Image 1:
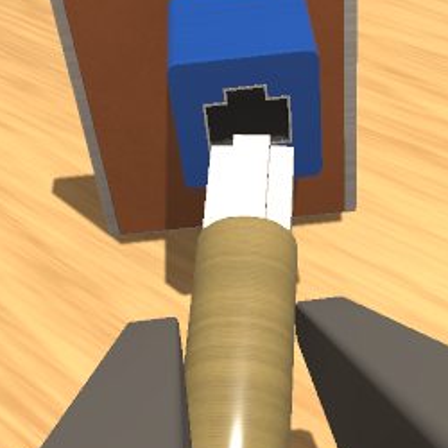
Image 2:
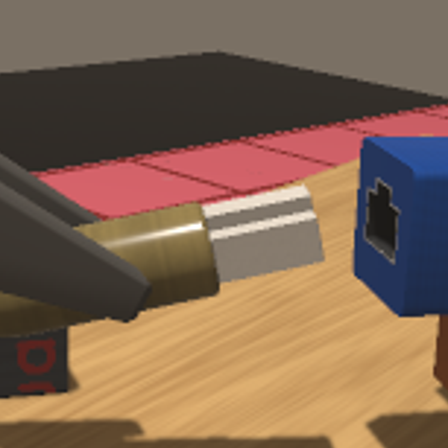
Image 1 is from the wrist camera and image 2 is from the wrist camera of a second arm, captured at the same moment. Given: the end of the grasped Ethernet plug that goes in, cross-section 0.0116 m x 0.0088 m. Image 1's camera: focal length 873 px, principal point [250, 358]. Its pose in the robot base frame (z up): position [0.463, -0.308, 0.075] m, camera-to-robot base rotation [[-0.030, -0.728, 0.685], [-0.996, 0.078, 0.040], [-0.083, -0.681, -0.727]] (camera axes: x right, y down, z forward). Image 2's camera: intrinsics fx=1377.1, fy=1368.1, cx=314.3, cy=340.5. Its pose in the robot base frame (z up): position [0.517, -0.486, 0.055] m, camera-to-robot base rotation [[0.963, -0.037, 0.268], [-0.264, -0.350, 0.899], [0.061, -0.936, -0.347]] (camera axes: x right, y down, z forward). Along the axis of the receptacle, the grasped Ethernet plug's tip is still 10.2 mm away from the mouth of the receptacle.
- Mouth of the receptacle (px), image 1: [248, 123]
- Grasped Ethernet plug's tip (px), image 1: [253, 161]
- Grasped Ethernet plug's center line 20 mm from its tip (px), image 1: [245, 275]
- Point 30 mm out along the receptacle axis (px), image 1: [262, 249]
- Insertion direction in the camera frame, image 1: [-0.06, -0.72, 0.69]
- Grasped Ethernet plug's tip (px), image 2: [314, 226]
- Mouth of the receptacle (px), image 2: [381, 225]
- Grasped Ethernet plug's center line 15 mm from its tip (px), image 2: [210, 248]
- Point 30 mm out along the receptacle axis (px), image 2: [176, 229]
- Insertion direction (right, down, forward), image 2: [0.95, -0.05, 0.30]
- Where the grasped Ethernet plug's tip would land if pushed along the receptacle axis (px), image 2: [381, 224]
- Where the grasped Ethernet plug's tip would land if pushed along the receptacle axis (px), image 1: [249, 123]
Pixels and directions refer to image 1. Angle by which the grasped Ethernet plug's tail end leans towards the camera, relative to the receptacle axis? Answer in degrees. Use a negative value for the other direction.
-13
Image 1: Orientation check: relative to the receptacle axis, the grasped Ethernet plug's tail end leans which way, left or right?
Left
